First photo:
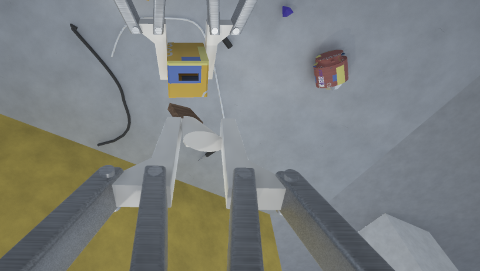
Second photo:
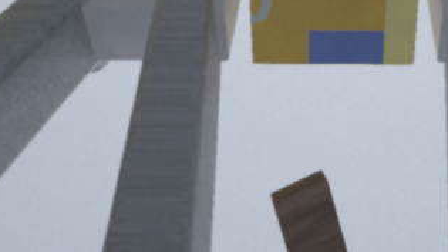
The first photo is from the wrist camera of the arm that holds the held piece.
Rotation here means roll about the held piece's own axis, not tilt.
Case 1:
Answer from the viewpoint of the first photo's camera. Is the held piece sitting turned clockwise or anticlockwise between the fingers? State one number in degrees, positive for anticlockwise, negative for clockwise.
-19
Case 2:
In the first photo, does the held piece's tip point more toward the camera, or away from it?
Away
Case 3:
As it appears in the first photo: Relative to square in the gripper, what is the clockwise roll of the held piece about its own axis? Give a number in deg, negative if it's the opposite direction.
19
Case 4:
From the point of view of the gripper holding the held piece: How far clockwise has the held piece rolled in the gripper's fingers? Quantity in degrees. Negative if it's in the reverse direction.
19
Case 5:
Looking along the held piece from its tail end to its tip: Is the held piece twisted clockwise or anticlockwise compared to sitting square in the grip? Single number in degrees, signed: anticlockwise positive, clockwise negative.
-19
